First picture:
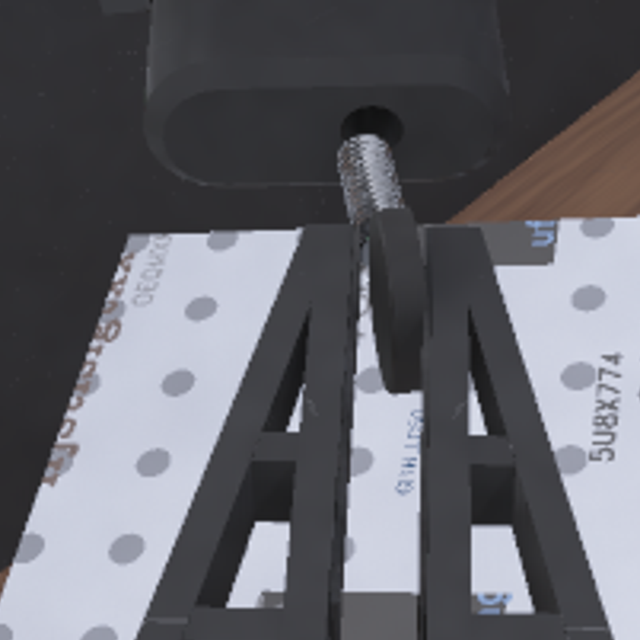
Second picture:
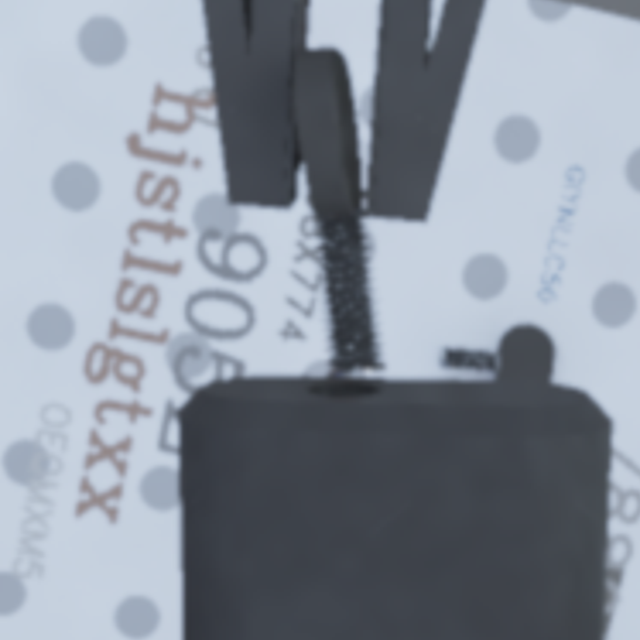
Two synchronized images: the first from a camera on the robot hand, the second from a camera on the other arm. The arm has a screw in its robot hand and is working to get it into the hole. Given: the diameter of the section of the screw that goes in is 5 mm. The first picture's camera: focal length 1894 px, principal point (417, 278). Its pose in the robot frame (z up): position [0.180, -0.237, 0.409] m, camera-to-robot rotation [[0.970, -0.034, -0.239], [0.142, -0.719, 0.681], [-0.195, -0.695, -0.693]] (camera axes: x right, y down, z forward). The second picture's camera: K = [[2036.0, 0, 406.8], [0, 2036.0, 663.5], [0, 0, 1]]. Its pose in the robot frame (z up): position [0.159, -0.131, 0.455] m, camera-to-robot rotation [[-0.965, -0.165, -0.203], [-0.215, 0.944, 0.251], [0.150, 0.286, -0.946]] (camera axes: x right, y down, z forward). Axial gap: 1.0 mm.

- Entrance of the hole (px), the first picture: (371, 131)
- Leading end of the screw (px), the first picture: (363, 153)
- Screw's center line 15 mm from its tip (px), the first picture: (391, 274)
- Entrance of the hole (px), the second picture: (344, 389)
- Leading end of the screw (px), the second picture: (356, 373)
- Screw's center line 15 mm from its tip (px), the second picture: (335, 175)
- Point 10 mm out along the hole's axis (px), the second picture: (344, 258)
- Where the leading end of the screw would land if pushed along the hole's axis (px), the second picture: (356, 386)
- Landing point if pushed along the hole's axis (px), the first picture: (362, 145)
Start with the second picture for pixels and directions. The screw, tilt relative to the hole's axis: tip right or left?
Right
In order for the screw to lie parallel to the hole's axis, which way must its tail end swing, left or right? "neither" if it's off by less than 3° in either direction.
Right
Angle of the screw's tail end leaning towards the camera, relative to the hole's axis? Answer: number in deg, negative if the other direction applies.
-6
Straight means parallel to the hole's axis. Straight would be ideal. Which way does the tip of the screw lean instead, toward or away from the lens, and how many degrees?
Toward the lens, 6°
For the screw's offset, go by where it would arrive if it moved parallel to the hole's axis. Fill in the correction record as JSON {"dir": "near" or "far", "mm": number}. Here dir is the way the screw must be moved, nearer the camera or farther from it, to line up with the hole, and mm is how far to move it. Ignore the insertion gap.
{"dir": "near", "mm": 1.6}
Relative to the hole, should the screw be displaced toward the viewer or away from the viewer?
Toward the viewer
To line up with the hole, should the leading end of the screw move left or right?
Left
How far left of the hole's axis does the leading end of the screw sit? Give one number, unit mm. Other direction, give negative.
-1.0
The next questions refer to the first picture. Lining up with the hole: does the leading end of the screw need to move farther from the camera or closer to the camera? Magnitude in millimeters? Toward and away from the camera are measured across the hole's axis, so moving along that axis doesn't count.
1.6 mm closer
